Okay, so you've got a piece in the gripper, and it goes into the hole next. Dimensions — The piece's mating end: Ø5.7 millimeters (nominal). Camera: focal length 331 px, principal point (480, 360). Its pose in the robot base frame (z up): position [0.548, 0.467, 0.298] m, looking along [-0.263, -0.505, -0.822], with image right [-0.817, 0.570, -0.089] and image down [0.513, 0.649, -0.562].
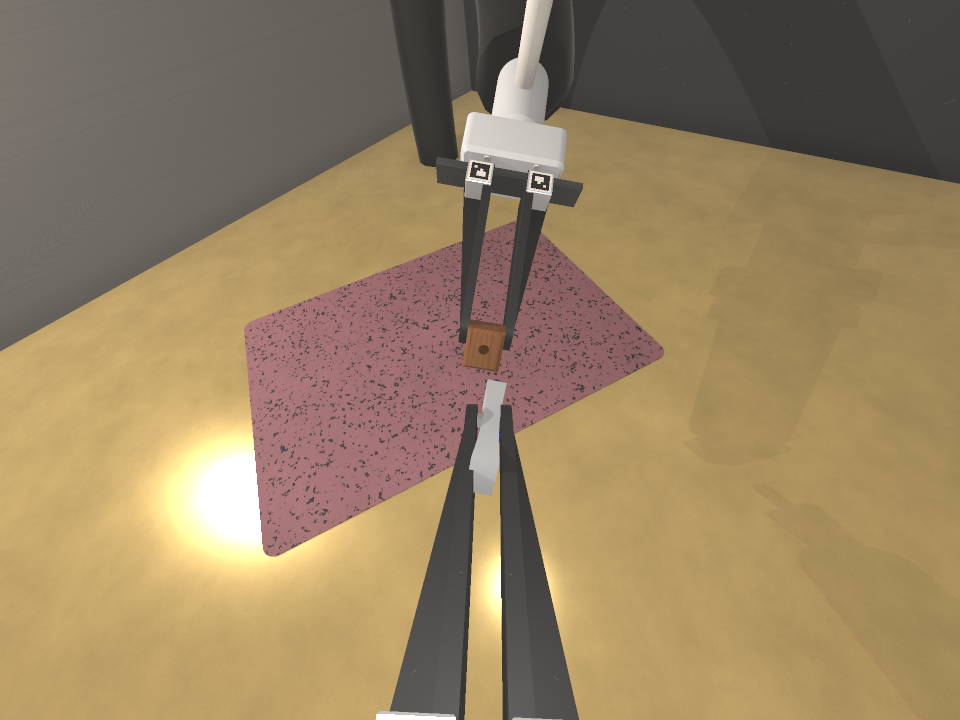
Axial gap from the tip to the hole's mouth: 12 mm
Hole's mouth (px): (483, 349)
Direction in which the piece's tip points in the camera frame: [0.12, -0.40, 0.91]
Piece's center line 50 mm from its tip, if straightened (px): (497, 435)
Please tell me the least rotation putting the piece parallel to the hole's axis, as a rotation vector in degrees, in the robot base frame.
[-3, -1, 4]
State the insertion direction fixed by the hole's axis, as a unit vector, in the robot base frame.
[-0.48, -0.71, -0.52]
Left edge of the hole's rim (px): (478, 349)
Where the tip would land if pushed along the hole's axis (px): (496, 373)
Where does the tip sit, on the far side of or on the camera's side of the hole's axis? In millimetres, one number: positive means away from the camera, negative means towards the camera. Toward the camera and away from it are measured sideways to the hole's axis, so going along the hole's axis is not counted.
16
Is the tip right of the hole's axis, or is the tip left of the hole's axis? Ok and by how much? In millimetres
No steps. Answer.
Right, 8 mm
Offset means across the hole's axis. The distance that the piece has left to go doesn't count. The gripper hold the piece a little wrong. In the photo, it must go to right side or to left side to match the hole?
Left side
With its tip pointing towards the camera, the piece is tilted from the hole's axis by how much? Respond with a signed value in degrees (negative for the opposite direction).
-1.1
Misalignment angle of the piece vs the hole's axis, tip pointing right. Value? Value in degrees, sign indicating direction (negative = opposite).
4.8
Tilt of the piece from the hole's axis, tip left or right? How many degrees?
Right, 4.8°
